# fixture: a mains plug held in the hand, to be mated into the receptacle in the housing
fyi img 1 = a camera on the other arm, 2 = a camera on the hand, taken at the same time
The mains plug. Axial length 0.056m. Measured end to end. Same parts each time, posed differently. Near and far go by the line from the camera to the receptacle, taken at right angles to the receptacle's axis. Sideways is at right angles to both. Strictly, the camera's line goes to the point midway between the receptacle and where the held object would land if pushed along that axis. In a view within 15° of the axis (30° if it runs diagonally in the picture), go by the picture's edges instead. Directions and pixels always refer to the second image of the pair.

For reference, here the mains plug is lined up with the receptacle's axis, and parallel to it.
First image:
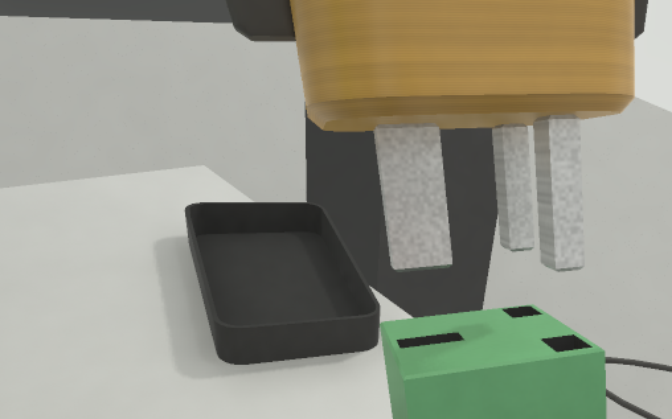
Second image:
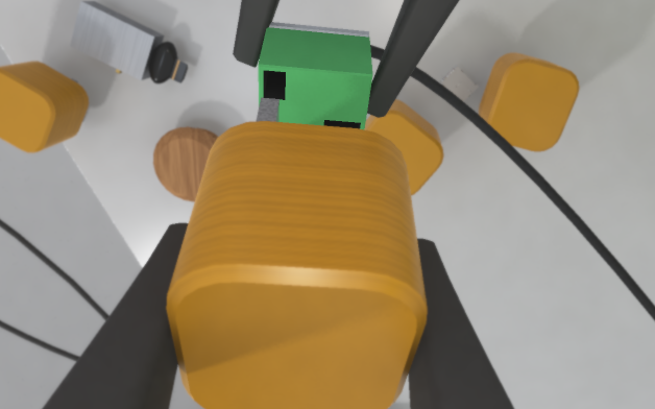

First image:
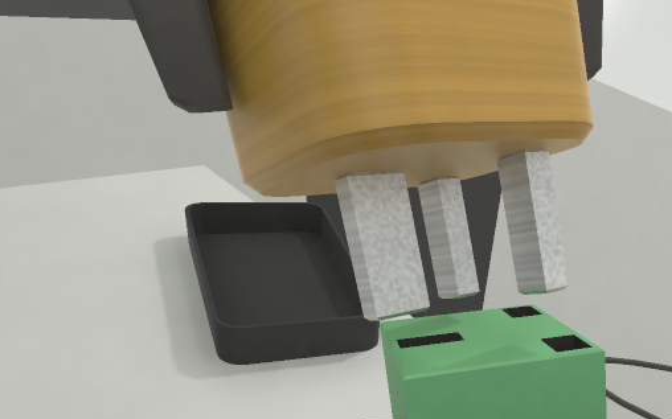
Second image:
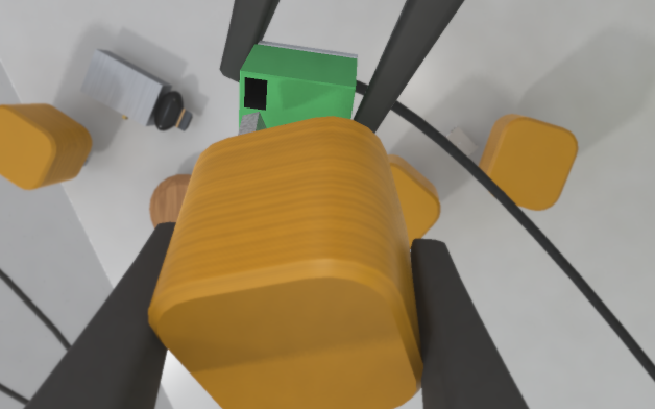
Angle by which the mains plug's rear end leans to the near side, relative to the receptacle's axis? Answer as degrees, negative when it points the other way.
-8

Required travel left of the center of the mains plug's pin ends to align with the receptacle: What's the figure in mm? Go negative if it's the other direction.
+4.8
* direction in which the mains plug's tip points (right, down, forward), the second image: [-0.01, -0.69, 0.73]
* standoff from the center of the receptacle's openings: 4.8 mm

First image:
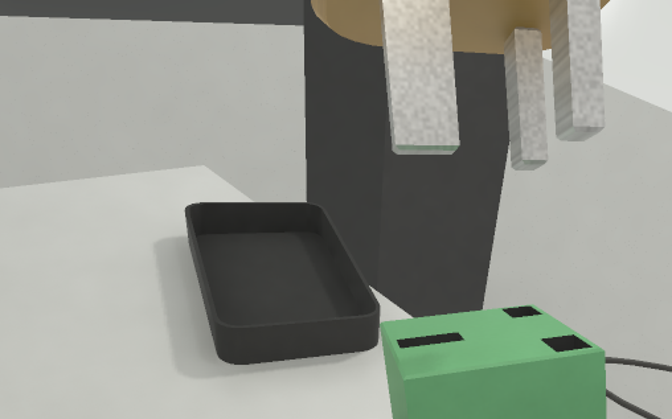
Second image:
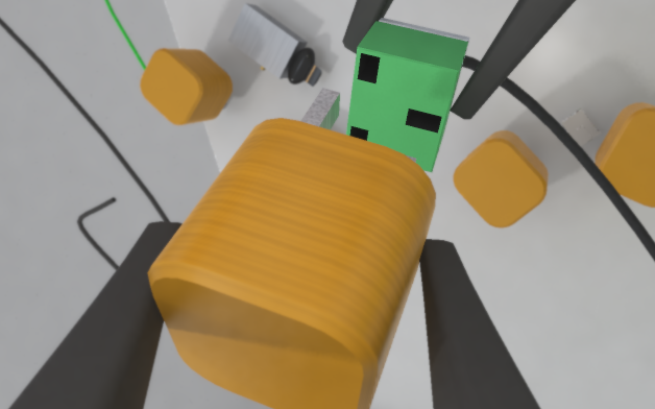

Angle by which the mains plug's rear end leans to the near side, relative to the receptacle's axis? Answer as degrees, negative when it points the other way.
-10

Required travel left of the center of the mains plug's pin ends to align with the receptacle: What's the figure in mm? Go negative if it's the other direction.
-2.5
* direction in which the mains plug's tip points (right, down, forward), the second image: [0.34, -0.71, 0.61]
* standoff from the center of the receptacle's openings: 25.3 mm
